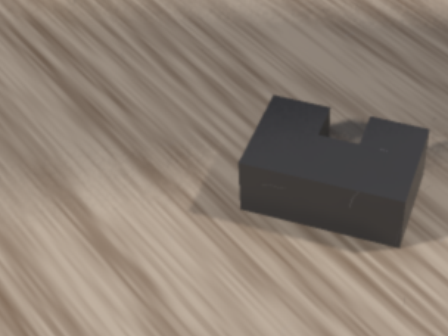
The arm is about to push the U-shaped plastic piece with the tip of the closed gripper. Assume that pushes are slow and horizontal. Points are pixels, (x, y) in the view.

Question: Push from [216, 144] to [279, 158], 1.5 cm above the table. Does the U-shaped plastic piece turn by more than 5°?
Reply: No
